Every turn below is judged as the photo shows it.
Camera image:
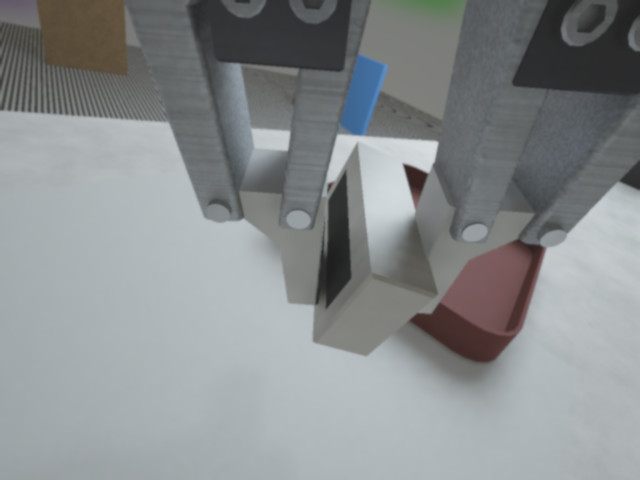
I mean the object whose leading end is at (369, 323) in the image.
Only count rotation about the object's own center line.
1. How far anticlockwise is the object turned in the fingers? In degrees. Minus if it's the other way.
-19.9
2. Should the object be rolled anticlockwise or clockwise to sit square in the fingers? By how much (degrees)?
anticlockwise, 19.9 deg
